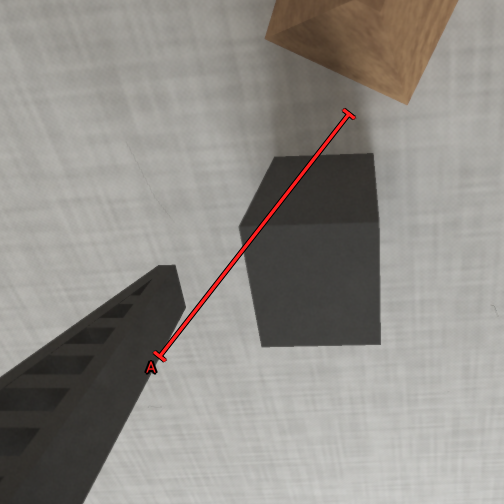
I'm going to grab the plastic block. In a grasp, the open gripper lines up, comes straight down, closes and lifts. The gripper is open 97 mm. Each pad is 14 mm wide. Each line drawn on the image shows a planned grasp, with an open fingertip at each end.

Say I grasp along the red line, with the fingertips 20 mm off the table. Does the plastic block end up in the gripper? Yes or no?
No
